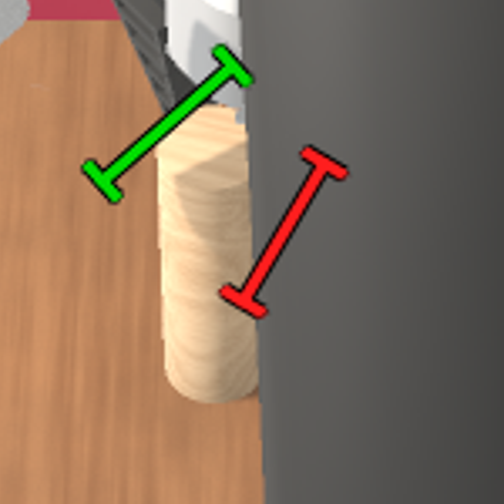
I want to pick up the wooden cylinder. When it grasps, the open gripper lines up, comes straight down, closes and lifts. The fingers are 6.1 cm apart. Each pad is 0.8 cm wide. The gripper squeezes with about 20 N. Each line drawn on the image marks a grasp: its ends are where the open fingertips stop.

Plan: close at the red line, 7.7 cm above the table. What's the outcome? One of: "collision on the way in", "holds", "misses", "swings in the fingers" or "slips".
slips
